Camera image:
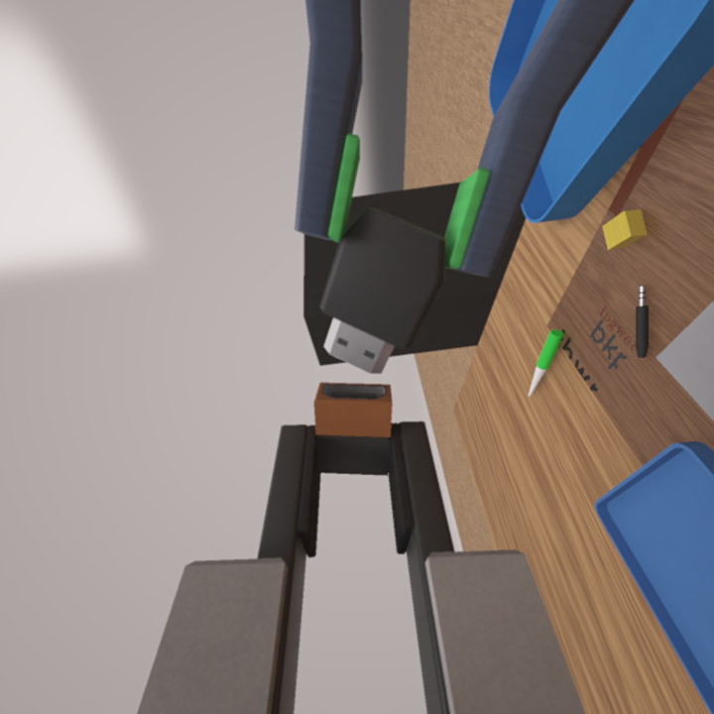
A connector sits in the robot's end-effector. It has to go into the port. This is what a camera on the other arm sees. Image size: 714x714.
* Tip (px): (352, 359)
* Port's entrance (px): (353, 391)
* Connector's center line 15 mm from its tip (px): (377, 299)
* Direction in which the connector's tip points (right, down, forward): [-0.32, 0.79, 0.51]
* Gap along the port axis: 10.2 mm
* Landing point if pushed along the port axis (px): (352, 398)
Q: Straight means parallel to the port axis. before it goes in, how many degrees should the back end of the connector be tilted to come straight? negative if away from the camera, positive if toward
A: -7°
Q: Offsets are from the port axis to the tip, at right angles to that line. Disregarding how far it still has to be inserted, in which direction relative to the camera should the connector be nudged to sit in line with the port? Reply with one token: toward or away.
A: away
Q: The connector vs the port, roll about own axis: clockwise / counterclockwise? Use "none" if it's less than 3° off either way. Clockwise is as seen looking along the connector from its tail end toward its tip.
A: Clockwise
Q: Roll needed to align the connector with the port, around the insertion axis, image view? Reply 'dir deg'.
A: ccw 14
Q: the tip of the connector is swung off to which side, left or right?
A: left
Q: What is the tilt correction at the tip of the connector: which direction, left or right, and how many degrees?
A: Right, 19°
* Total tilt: 20°
